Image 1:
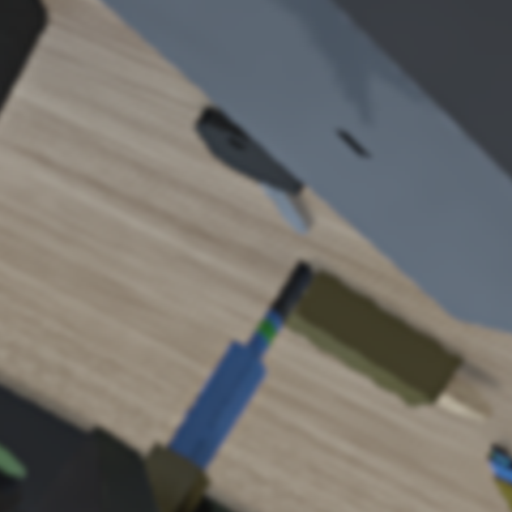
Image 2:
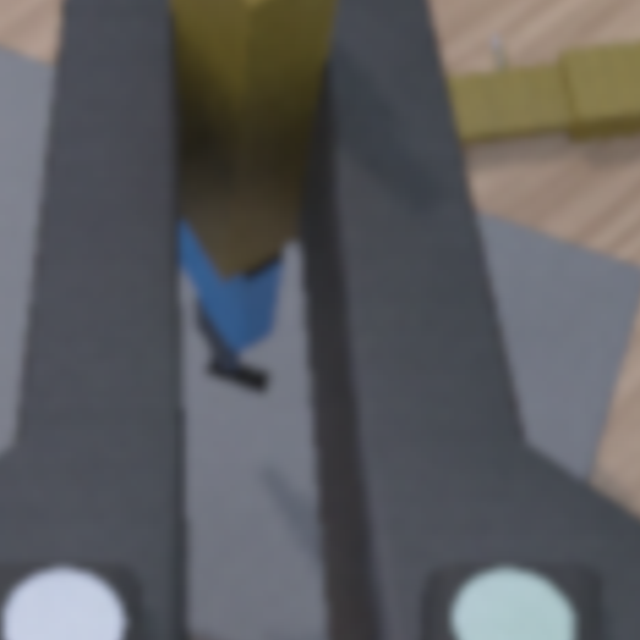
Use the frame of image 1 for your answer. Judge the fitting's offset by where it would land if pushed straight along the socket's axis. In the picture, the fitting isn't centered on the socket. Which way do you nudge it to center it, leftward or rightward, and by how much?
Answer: Leftward, 2.5 mm

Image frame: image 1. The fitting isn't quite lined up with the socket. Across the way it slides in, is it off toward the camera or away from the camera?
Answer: toward
